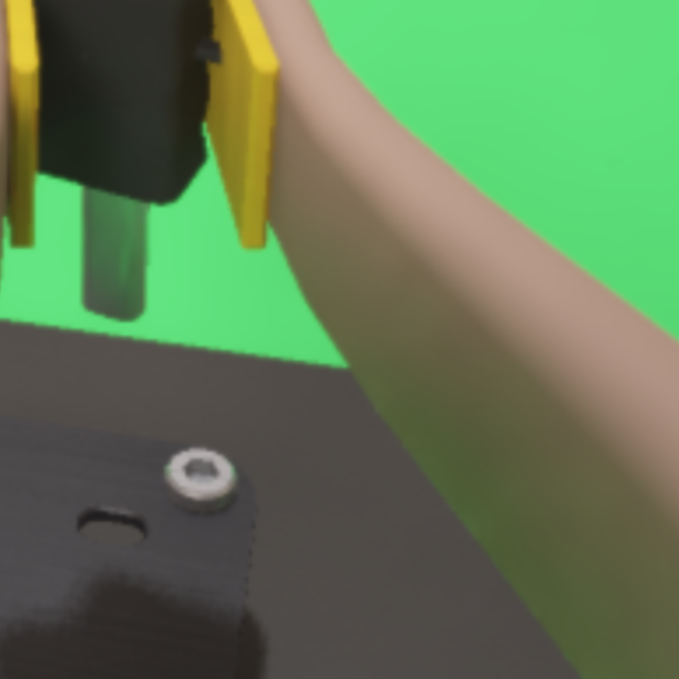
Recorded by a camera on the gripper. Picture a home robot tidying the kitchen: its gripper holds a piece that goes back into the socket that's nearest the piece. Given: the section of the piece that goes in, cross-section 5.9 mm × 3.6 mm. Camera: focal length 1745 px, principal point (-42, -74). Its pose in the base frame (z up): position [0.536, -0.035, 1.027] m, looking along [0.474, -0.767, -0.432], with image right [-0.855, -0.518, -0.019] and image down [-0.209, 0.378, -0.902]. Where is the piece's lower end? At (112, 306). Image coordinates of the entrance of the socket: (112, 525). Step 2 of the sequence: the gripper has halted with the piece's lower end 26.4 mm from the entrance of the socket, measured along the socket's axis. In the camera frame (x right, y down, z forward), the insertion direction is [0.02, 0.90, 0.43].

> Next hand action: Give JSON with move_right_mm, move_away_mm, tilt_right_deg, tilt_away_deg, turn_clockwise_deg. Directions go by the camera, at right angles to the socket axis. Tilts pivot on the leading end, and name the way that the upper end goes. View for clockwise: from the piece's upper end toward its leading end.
{"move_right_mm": 0.4, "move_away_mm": 1.4, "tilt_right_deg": 0, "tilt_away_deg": 0, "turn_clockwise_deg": -14}
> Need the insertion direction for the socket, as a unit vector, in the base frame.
[0.00, 0.00, -1.00]
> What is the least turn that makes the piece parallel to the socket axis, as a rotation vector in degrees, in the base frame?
[0, 0, 0]
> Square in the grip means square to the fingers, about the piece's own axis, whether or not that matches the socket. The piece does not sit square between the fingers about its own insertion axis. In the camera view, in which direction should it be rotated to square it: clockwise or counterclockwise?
Counterclockwise
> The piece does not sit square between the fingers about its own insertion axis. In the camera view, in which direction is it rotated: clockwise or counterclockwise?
Clockwise
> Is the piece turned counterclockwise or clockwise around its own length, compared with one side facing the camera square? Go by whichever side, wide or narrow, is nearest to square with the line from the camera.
clockwise
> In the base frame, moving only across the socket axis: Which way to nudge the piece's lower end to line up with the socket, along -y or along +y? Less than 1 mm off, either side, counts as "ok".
-y
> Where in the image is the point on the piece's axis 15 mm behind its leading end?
(116, 158)
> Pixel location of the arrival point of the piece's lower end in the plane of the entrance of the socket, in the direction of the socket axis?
(107, 536)
